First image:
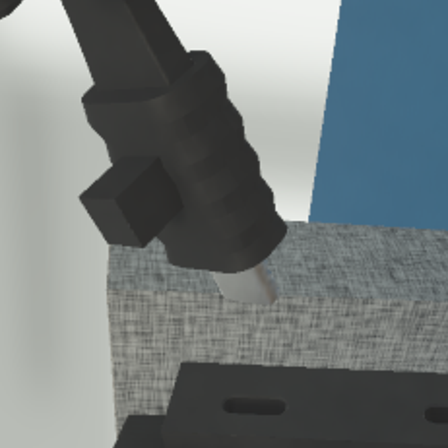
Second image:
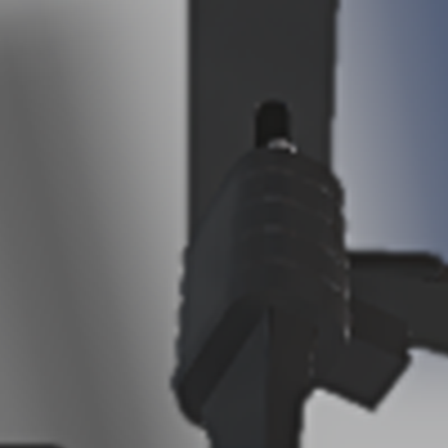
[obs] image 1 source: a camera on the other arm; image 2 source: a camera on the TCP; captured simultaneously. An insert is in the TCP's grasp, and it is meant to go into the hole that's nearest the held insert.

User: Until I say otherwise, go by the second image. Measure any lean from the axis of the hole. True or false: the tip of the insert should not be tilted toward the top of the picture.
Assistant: True
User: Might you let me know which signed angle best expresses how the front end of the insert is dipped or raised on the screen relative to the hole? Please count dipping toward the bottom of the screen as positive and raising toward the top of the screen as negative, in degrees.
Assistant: -17°
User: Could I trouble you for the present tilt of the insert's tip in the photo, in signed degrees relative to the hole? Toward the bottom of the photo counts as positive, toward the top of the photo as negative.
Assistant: -17°
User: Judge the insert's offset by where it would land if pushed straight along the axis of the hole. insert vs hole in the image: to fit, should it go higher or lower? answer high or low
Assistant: low
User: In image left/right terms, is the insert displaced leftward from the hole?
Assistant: Yes
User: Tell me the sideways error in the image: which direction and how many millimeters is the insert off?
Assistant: Left, 0.7 mm
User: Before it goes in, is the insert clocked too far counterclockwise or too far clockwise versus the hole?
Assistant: clockwise
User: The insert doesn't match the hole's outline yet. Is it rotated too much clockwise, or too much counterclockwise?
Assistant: It's rotated too much clockwise.
